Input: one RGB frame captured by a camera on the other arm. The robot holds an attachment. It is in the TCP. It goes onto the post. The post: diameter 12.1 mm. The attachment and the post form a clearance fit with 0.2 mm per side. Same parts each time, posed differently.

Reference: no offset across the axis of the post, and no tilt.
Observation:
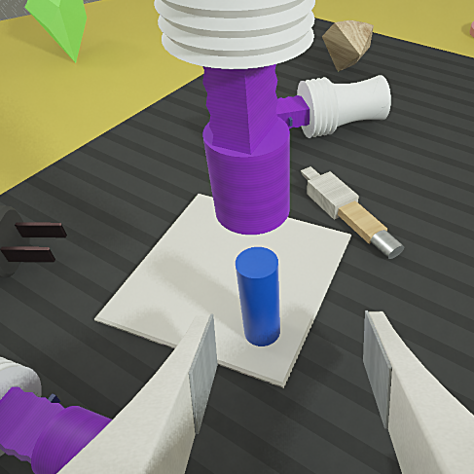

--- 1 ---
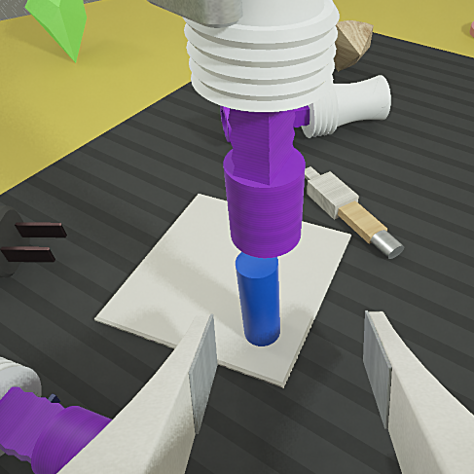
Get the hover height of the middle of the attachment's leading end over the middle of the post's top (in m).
0.011 m

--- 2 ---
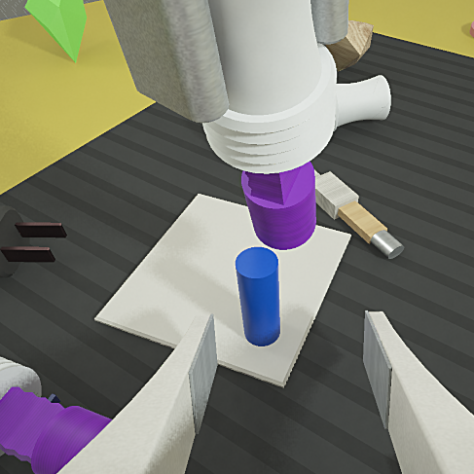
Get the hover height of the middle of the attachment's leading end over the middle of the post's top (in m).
0.004 m

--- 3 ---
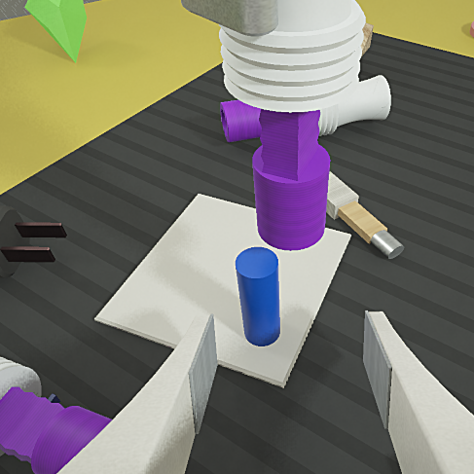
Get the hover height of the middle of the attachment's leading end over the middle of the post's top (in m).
0.009 m

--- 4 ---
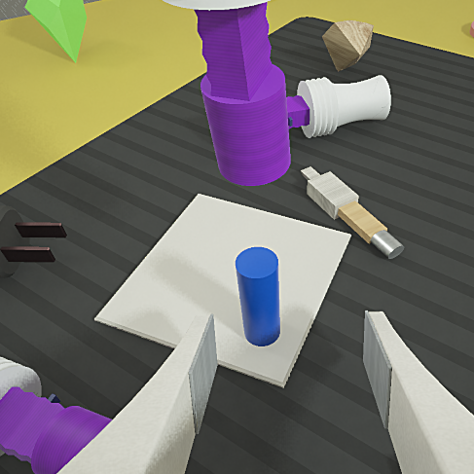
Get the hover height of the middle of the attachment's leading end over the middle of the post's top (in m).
0.025 m
